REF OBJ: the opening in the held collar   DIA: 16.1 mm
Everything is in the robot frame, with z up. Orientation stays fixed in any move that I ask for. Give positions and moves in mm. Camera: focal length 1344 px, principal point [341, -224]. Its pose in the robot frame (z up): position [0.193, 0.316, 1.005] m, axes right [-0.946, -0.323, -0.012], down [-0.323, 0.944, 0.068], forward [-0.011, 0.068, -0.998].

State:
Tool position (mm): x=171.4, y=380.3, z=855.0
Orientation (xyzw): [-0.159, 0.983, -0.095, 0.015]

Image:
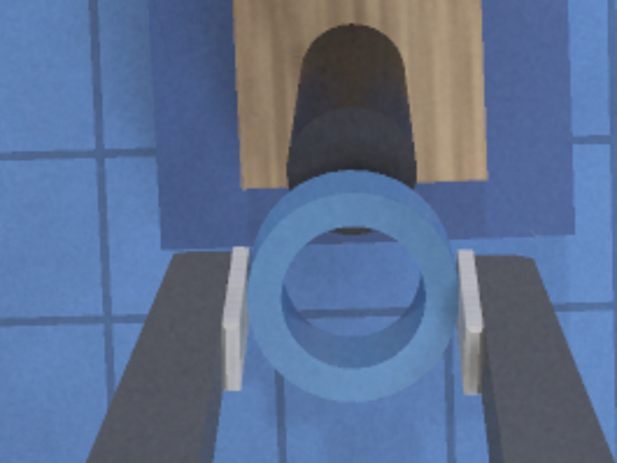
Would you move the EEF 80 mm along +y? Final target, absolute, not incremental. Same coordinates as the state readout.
x=171.4, y=460.3, z=855.0
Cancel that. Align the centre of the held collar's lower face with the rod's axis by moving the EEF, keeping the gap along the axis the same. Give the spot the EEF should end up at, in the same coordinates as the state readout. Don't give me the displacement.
x=174.8, y=370.5, z=855.0
